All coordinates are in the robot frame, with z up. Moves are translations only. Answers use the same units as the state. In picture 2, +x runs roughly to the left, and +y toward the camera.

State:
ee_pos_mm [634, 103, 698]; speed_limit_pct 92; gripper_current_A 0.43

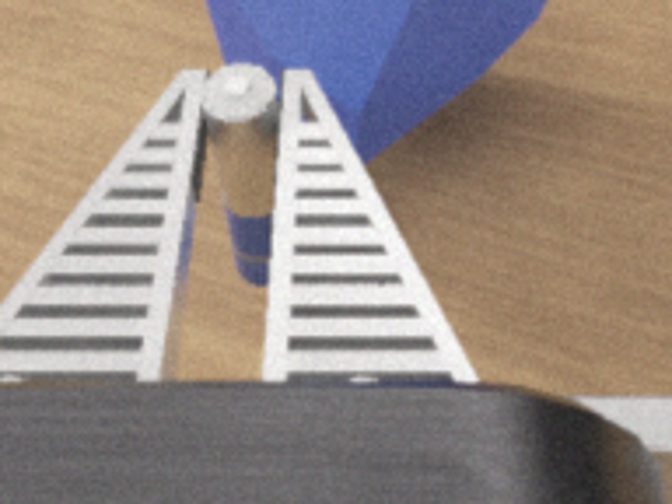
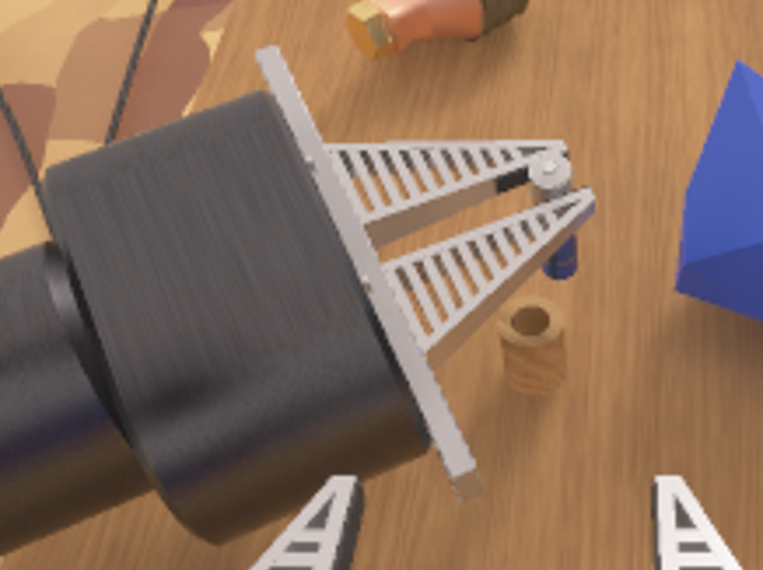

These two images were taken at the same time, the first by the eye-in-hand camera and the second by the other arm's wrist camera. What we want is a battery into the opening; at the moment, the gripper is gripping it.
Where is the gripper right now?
[634, 103, 698]
